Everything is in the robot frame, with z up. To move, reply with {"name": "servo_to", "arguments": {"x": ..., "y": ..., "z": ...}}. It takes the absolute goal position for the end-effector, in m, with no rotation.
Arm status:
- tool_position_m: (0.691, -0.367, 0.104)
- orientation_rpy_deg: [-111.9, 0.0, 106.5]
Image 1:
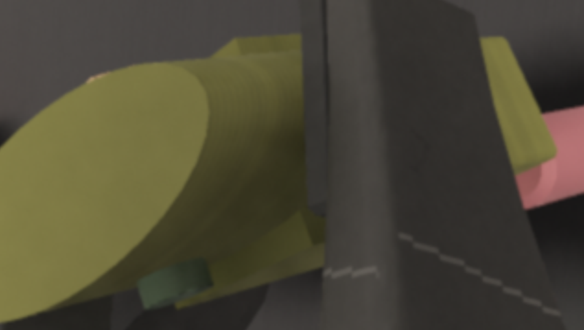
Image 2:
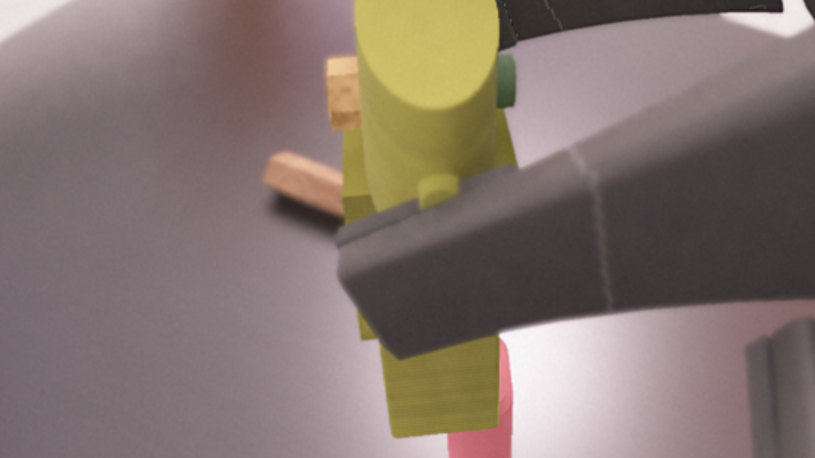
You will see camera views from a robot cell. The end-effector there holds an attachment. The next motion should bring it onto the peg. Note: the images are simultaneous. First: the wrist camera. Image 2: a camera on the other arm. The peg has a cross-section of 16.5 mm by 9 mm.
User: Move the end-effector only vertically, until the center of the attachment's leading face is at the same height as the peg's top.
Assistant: {"name": "servo_to", "arguments": {"x": 0.691, "y": -0.367, "z": 0.104}}
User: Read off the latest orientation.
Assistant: [-111.9, 0.0, 106.5]
